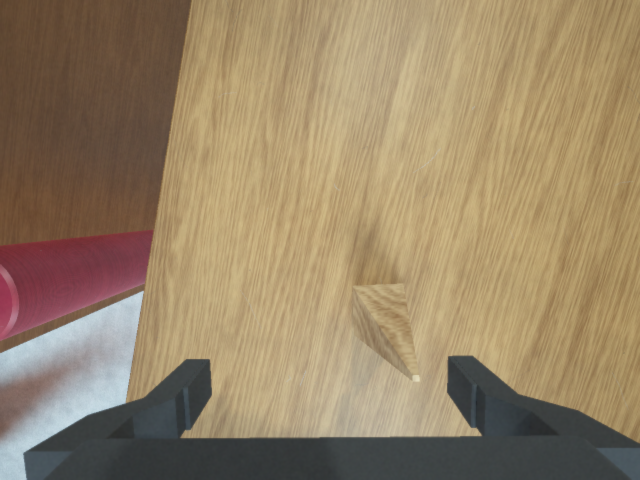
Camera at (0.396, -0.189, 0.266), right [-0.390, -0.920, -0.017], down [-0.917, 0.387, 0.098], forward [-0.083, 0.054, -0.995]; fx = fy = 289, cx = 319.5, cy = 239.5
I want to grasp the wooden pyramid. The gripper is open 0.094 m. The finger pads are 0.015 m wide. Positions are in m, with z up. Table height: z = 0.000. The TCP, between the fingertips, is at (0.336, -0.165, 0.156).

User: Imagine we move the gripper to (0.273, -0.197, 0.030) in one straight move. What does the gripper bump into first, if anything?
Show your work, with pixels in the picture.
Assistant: Path of the gripper's tip: (328, 375) to (390, 342)
Height above the table: 0.156 m to 0.030 m
After 0.105 m, the body of the gripper hits the wooden pyramid at (418, 374).
Answer: The wooden pyramid
